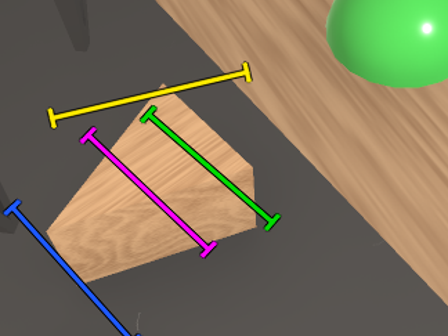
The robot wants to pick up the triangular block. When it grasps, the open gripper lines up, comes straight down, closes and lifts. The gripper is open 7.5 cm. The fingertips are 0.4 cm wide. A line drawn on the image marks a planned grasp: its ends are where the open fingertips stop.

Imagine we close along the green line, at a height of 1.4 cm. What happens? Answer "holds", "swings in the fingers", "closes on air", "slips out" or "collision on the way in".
holds
